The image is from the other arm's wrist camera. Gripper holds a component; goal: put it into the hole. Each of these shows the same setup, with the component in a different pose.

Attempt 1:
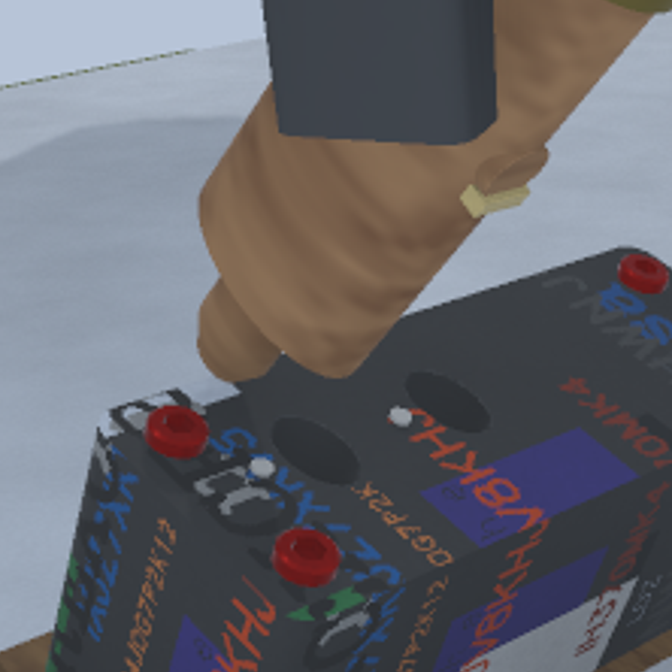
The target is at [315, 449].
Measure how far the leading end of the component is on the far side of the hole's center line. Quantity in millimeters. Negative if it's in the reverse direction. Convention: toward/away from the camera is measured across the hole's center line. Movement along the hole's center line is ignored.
7.6
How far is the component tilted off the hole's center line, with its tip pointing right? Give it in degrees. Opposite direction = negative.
-15
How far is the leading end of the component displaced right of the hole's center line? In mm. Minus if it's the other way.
-10.3
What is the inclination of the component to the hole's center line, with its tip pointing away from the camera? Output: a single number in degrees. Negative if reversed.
13
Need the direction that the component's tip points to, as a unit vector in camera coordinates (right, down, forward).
[-0.43, 0.55, 0.72]

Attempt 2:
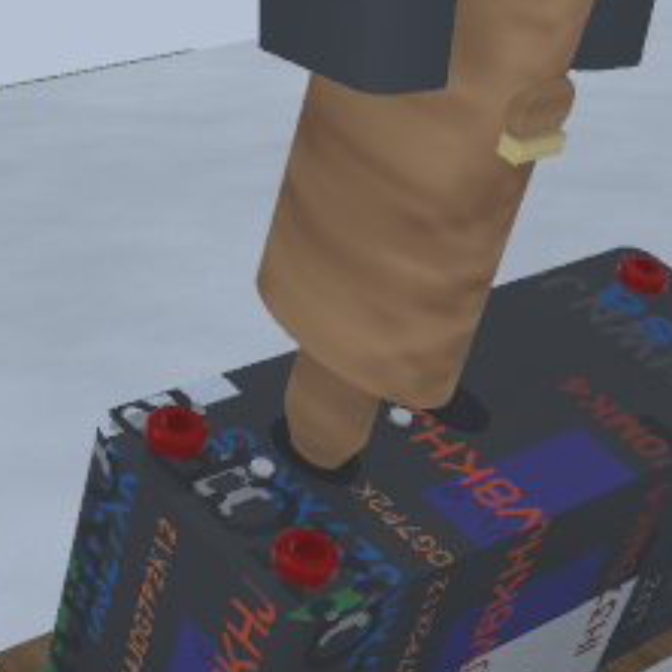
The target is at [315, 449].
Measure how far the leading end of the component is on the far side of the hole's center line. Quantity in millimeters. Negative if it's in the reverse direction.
-0.2
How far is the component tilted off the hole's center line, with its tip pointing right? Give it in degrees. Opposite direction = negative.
0
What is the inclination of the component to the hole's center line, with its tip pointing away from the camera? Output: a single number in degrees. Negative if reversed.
0
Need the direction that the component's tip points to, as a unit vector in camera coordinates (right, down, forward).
[-0.23, 0.79, 0.57]
